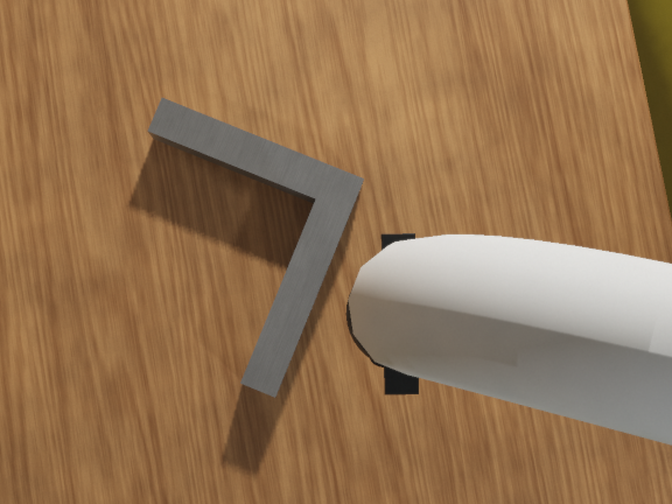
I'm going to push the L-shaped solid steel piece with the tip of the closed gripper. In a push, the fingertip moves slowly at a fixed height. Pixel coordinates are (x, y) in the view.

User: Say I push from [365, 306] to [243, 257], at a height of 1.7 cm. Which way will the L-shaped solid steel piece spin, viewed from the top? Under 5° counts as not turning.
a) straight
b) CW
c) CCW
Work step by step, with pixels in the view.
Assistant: In the view, it goes mostly left.
The center of mass is at [275, 224].
The push's line passes below the center of mass.
Pushing left, below the center of mass, turns it clockwise.
Answer: b
